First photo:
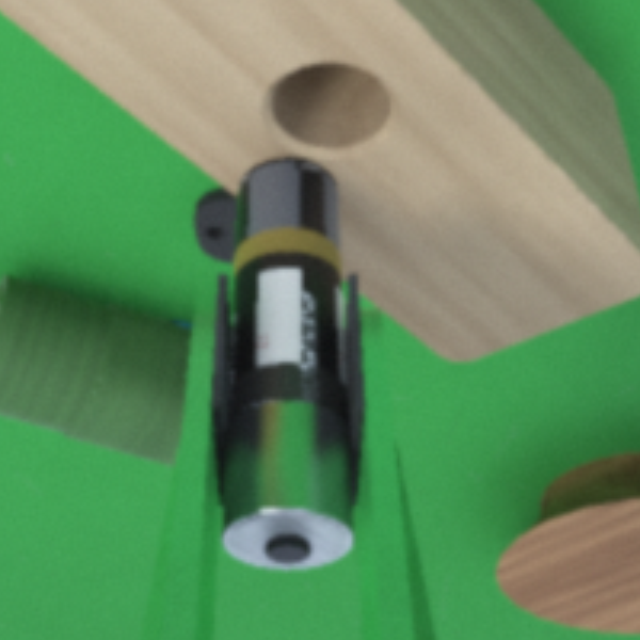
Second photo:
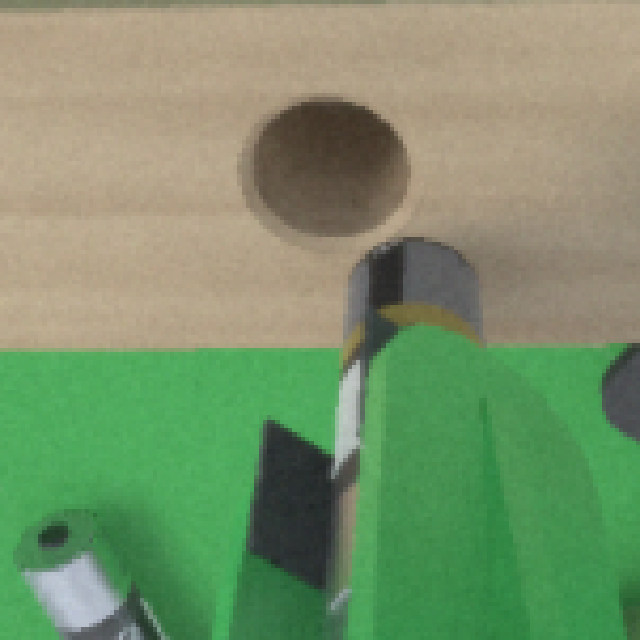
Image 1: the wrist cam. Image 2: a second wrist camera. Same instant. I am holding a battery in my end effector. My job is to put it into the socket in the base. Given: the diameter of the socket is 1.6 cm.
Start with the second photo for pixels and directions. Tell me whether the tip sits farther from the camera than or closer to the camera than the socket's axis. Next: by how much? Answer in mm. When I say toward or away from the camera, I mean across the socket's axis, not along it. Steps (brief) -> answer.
The second photo: tip at (413, 294), socket at (330, 177)
The first photo: tip at (287, 189), socket at (330, 113)
Let g be the gap along the axis, d the offset away from the second photo's camera, and s the offset to the right in the second photo
s ≈ 9.6 mm
In the second photo it looks 10.8 mm out along the axis: 0.51 g + 0.86 d - 0.05 s = 10.8
In the first photo it looks -5.8 mm across the axis (right is positive): -0.84 d + 0.54 s = -5.8
Solving: g = 0.1 mm, d = 13.1 mm
So: farther, 13.1 mm
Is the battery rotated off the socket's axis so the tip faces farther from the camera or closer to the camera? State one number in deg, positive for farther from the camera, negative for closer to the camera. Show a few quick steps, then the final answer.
If it were straight, the battery would be seen about 35° from end-on
It's seen about 33° from end-on
Its back end leans 35 - 33 = 2° closer to the camera, so its tip points farther from the camera
So: 2
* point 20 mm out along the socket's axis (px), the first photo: (327, 232)
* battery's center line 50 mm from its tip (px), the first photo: (287, 543)
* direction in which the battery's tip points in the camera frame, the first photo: [0.00, -0.67, 0.74]
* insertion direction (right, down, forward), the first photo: [0.05, -0.67, 0.74]
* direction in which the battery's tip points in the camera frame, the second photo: [0.00, -0.60, 0.80]
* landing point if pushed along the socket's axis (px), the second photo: (413, 291)
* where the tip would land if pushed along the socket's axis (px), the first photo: (288, 187)
